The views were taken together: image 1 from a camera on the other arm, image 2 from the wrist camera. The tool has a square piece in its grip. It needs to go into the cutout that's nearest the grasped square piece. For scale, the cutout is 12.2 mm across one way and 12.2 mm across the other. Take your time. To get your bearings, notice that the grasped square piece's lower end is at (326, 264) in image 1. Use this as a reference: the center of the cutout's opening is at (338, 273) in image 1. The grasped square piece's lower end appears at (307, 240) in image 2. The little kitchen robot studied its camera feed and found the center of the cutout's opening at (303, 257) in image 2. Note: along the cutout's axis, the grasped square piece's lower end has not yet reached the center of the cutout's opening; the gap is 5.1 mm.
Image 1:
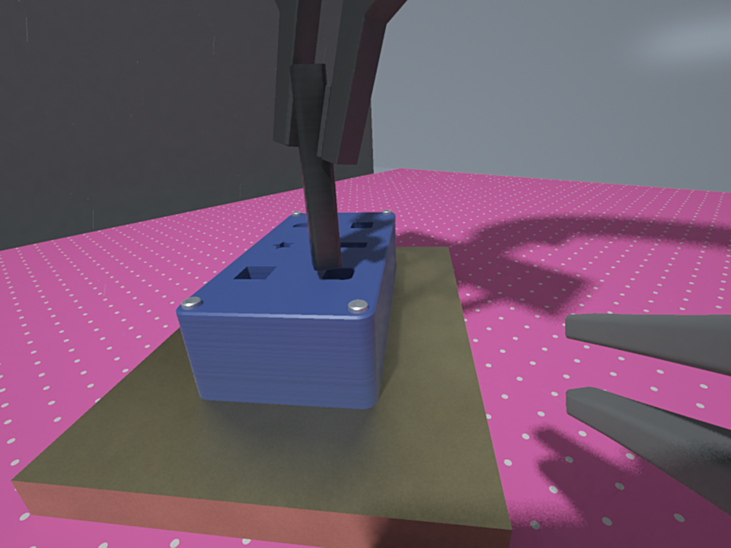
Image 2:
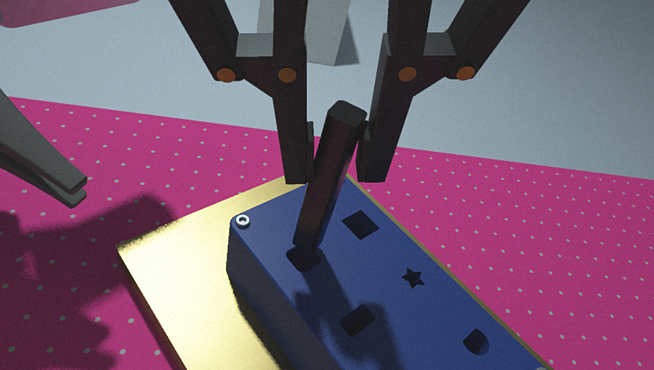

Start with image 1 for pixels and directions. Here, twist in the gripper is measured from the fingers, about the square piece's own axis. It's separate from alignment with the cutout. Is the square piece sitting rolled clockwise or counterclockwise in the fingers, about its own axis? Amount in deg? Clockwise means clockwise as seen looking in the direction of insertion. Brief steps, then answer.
Across its leading end, its midline runs from (312, 266) to (340, 262)
Square in the fingers, that would run from (315, 268) to (337, 260)
So it's rolled about 31° clockwise
Answer: 31 degrees clockwise
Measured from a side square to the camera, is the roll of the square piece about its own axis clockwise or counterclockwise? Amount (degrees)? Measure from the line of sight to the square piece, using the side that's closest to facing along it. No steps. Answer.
7 degrees counterclockwise
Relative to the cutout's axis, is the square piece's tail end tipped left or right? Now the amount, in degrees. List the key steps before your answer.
Leading end at (326, 264)
50 mm back along its center line: (313, 127)
If it were straight, that would be at (313, 127)
The difference has a component of 0.0 px right
At about 2.98 px/mm, that's 0.0 / 2.98 = 0.0 mm
Its tail end leans asin(0.0 / 50) = 0° that way
Answer: 0 degrees
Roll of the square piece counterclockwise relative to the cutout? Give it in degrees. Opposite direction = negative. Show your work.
Across its leading end, its midline runs from (312, 266) to (340, 262)
Matched to the cutout, that would run from (313, 264) to (340, 264)
So it's rolled about 22° counterclockwise
Answer: 22
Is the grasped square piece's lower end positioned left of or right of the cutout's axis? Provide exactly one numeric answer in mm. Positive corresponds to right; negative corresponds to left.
-4.4
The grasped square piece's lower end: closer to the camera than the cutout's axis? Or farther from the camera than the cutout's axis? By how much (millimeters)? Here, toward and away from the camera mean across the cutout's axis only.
2.4 mm closer
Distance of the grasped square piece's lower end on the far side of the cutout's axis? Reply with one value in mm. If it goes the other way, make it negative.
-2.4
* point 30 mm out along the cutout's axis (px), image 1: (332, 199)
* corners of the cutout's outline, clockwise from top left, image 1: (327, 267), (355, 267), (351, 279), (320, 279)
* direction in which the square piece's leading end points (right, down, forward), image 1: [0.05, 0.92, 0.40]
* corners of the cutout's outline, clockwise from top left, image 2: (283, 253), (305, 241), (323, 260), (301, 274)
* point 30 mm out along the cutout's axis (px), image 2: (317, 212)
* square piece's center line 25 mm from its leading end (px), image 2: (319, 202)
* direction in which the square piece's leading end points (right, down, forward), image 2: [-0.21, 0.69, 0.69]
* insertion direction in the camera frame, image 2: [-0.21, 0.69, 0.69]
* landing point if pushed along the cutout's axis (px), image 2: (305, 247)
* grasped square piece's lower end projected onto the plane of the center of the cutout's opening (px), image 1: (327, 276)
